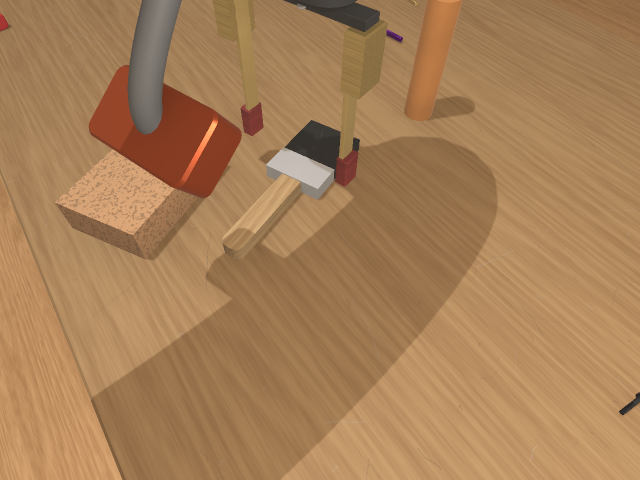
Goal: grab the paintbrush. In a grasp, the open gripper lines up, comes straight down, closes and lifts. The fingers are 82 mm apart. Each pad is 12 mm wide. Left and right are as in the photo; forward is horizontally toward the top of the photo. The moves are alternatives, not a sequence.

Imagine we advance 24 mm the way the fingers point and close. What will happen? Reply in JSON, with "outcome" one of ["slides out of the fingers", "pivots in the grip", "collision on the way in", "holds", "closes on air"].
{"outcome": "holds"}

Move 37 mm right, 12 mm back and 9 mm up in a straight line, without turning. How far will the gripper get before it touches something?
All the way

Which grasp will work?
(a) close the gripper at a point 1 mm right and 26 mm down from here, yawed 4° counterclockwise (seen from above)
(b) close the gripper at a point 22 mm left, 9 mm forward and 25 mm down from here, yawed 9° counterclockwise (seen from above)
(a)

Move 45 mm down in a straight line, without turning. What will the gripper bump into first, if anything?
The table

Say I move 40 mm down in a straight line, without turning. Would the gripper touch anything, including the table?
Yes.

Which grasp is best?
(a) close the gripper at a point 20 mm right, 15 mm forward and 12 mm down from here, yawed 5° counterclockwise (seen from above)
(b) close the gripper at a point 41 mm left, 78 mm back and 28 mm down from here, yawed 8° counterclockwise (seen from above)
(b)

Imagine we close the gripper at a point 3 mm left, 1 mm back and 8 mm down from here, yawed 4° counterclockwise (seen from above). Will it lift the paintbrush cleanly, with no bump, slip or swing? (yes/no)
no

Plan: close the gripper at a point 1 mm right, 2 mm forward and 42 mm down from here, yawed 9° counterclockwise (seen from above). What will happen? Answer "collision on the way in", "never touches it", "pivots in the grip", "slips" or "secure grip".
collision on the way in
